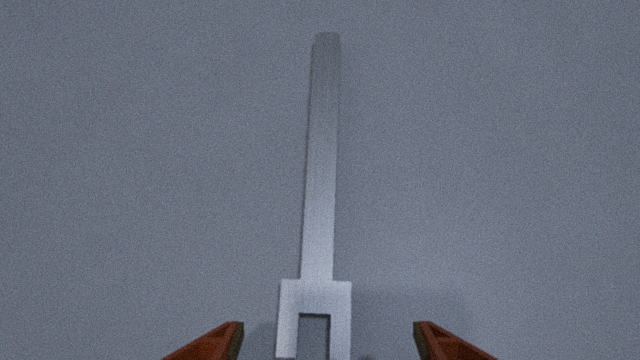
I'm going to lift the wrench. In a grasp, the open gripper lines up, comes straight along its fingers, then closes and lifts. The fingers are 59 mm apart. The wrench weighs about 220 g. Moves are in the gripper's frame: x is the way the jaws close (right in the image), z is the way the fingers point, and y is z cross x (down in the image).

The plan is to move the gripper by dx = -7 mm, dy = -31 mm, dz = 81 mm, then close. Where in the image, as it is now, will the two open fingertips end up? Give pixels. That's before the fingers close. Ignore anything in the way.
[255, 188] and [372, 187]

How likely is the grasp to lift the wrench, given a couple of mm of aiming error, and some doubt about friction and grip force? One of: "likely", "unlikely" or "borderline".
unlikely

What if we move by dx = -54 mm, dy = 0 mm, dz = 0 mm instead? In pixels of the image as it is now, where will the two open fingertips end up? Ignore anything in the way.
[91, 328] and [257, 328]
